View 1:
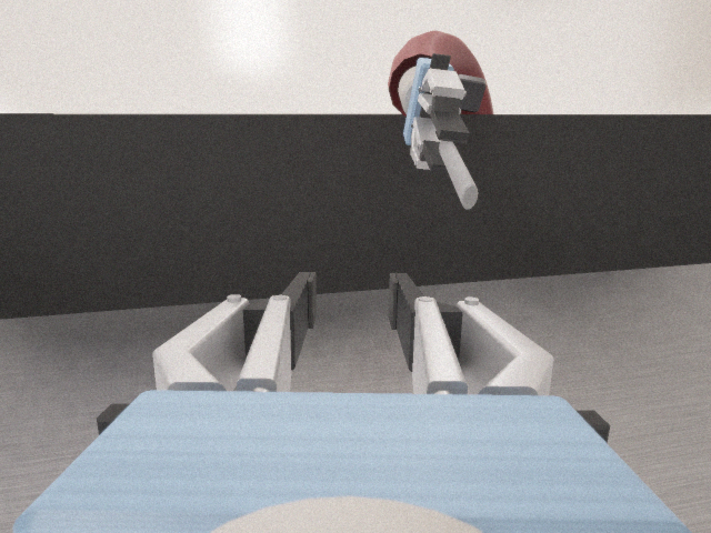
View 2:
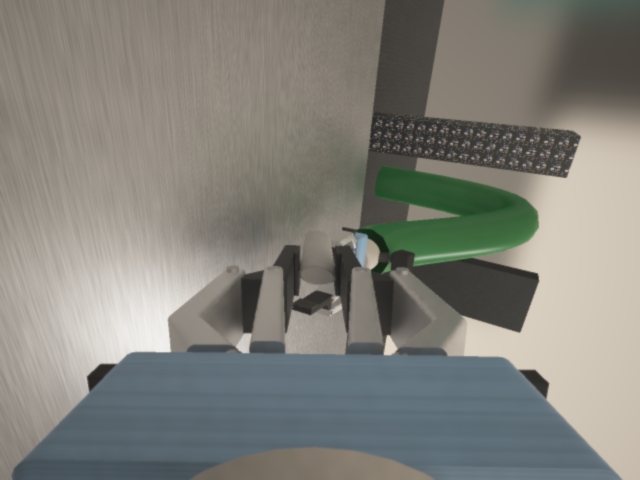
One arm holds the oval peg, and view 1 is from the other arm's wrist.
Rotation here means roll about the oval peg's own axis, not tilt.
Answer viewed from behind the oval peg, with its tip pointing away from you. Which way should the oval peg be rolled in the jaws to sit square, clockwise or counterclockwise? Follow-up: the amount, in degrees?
Counterclockwise, 8°
